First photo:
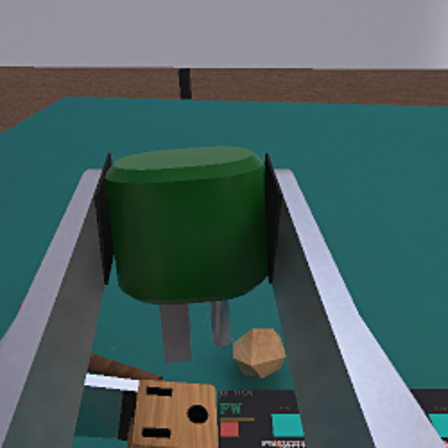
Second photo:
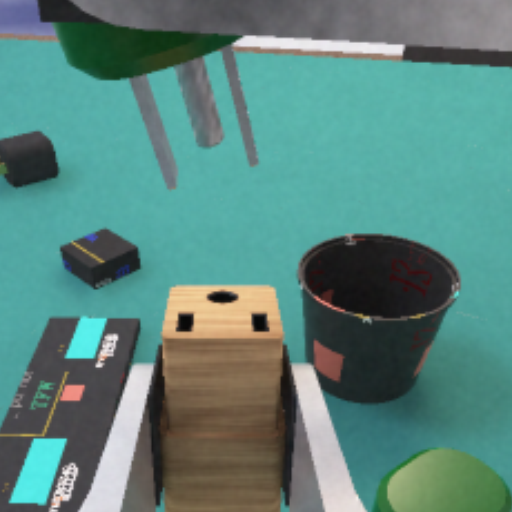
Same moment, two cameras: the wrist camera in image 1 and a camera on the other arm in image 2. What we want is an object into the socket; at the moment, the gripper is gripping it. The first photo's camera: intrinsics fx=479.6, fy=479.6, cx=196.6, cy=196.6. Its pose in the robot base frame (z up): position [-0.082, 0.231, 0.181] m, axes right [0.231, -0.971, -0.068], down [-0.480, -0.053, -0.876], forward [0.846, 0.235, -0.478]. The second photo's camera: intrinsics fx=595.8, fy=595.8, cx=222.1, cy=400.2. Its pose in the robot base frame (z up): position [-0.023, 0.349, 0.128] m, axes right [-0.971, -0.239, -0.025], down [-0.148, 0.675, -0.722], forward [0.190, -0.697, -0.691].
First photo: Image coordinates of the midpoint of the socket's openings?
[176, 412]
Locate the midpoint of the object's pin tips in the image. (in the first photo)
[199, 344]
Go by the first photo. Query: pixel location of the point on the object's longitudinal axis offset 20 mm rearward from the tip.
[192, 271]
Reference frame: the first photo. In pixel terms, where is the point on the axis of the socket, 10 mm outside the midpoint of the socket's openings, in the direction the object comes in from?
[180, 388]
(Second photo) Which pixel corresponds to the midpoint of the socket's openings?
[222, 309]
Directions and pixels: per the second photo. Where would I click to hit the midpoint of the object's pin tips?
[212, 156]
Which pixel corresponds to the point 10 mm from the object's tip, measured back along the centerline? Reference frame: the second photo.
[193, 91]
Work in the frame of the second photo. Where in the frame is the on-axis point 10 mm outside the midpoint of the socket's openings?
[222, 255]
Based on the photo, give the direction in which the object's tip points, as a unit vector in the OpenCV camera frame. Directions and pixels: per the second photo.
[0.26, 0.69, 0.67]
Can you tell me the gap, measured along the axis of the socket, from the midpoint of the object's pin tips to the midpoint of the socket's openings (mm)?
25.0
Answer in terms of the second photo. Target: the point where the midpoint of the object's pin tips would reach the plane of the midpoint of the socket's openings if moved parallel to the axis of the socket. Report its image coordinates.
[213, 303]
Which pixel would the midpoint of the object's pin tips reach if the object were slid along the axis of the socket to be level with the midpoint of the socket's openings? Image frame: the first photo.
[187, 408]
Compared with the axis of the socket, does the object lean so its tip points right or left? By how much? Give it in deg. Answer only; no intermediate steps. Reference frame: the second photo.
15° right
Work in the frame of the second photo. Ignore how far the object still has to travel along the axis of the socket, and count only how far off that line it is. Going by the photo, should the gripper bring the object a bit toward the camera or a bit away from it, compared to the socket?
A bit toward the camera, 3.1 mm.
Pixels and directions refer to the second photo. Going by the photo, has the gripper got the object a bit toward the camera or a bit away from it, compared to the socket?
A bit away from the camera, 3.1 mm.
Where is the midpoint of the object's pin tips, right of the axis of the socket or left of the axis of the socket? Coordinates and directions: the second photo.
left
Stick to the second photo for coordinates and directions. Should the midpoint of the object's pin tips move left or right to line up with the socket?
right
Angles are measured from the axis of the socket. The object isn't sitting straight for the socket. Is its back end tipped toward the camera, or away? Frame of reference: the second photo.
Toward
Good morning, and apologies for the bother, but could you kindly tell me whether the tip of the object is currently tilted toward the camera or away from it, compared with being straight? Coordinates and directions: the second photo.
Away
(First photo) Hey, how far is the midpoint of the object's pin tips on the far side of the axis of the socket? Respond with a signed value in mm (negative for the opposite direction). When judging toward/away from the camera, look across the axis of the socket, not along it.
2.0
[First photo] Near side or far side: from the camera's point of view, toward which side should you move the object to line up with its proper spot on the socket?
Near side
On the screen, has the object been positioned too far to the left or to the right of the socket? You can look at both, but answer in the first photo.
It has been positioned too far to the right.
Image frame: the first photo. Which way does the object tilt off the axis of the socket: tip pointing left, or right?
right
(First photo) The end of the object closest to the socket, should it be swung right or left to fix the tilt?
It should be swung left.
